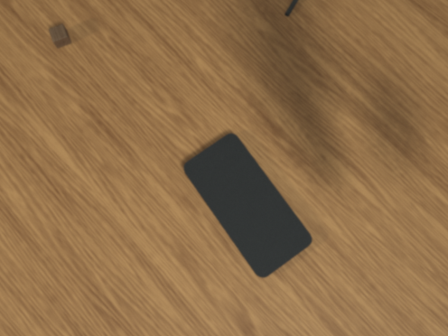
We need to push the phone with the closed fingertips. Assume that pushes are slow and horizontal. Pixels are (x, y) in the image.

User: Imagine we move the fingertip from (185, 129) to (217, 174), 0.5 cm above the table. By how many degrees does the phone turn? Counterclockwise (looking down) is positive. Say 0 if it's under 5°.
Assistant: 0
